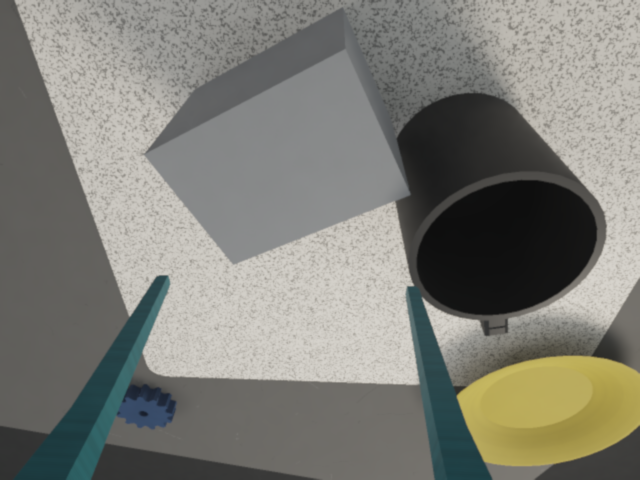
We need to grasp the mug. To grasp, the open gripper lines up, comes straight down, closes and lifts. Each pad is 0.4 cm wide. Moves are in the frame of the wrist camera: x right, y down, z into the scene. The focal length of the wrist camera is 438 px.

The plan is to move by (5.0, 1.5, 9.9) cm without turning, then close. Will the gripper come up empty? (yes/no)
yes

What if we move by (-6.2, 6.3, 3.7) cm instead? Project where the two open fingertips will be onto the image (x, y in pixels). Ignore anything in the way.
(41, 433) and (226, 441)

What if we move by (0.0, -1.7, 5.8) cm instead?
(215, 228) and (379, 235)

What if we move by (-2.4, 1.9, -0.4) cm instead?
(83, 343) and (327, 354)

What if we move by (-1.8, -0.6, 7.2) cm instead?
(183, 252) and (336, 259)
